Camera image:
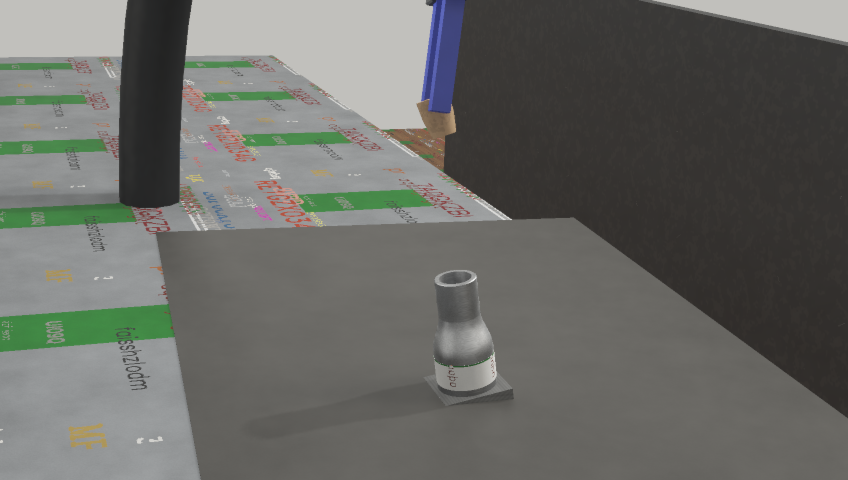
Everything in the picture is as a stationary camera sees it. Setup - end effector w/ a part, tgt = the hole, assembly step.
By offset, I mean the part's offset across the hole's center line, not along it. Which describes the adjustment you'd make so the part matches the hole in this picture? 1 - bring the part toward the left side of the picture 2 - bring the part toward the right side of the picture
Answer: 1
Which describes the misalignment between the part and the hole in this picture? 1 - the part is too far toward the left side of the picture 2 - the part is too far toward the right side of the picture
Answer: 2
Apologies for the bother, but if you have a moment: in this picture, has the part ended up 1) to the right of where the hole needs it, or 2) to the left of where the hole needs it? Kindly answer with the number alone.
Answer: 1
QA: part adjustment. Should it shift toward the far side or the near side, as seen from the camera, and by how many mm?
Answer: Near side, 12.4 mm
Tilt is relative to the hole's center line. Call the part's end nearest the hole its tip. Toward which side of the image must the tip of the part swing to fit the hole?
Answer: Left
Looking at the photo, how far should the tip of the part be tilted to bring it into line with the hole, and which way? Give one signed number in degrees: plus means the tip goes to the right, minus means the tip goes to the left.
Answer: -12°
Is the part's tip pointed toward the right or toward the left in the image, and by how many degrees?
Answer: Toward the right, 12°
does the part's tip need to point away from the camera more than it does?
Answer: yes
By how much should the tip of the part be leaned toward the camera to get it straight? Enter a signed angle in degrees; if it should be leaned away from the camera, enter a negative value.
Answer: -12°
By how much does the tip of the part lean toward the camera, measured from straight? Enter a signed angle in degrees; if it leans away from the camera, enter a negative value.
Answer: 12°
